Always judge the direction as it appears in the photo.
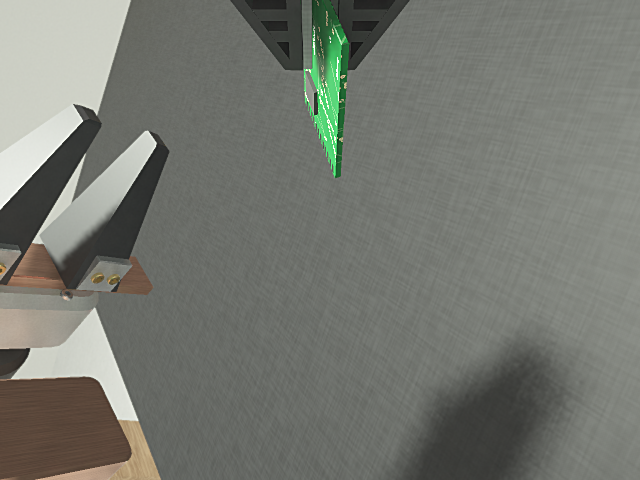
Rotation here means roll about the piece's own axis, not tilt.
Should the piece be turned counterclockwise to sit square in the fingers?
no
